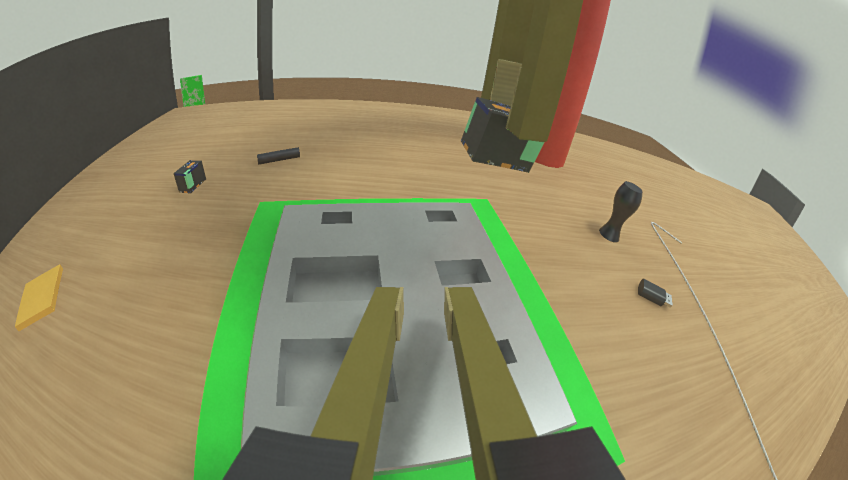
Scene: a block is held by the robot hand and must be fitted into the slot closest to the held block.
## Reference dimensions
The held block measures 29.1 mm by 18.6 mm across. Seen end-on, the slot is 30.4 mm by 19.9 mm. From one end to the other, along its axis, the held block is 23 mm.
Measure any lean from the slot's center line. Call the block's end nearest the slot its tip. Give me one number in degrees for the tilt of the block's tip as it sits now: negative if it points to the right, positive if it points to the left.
+9°
